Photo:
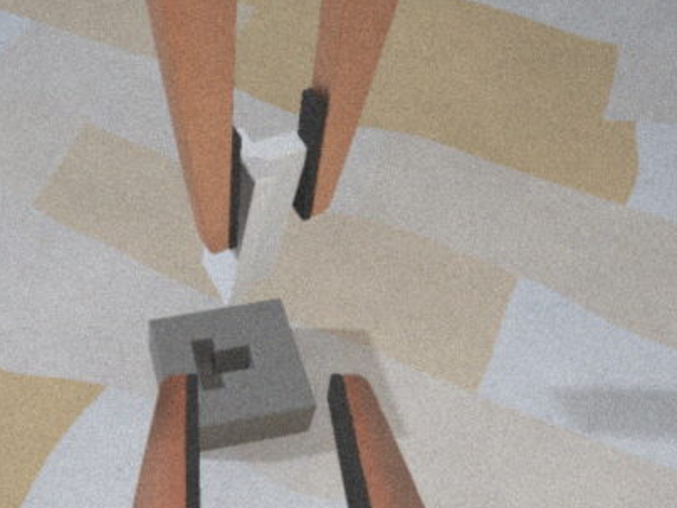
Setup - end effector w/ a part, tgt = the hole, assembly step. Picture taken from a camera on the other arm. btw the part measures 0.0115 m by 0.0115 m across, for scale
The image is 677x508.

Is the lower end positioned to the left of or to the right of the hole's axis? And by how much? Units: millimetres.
Right, 0.9 mm
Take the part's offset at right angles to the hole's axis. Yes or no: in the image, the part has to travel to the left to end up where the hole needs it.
Yes
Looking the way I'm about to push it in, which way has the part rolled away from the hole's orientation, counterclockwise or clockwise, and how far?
Counterclockwise, 13°.
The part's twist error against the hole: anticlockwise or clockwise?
The twist error is anticlockwise.
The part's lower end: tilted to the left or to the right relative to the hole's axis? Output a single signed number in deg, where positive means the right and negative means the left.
-3
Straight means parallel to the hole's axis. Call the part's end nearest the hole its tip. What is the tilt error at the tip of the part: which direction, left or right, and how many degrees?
Left, 3°
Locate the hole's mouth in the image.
(225, 360)
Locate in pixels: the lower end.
(240, 276)
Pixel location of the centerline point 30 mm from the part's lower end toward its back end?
(264, 173)
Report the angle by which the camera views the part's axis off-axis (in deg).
36 degrees
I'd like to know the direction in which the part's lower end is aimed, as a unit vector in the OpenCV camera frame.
[-0.08, 0.56, 0.83]
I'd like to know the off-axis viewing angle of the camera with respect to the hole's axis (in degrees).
30 degrees
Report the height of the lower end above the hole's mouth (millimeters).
33.2 mm
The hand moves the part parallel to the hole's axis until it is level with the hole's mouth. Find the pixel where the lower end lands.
(229, 360)
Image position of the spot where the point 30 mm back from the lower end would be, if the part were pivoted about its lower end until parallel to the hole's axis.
(254, 171)
